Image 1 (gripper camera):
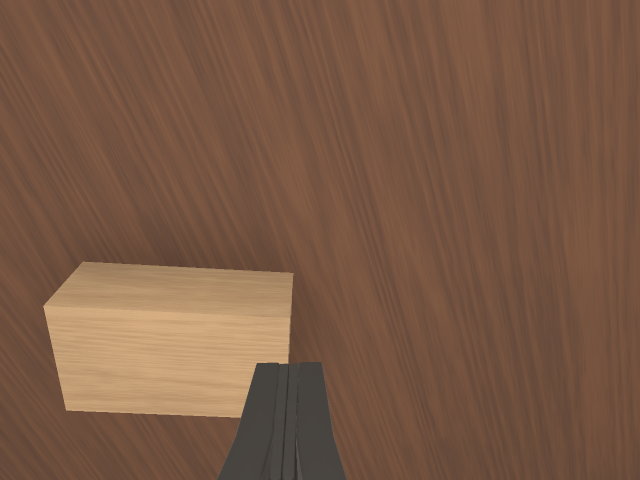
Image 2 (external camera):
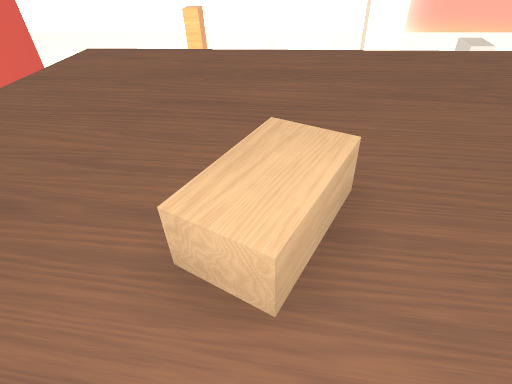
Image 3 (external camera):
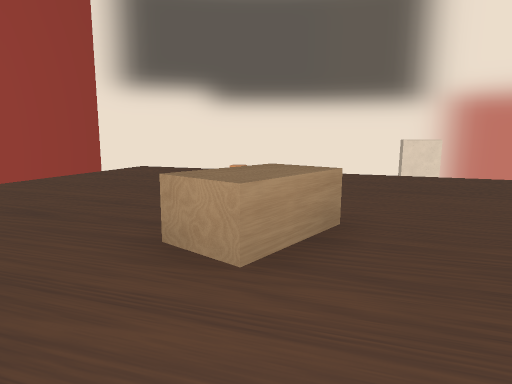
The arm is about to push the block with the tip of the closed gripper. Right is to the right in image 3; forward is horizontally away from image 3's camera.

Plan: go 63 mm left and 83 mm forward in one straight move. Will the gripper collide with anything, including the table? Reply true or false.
false
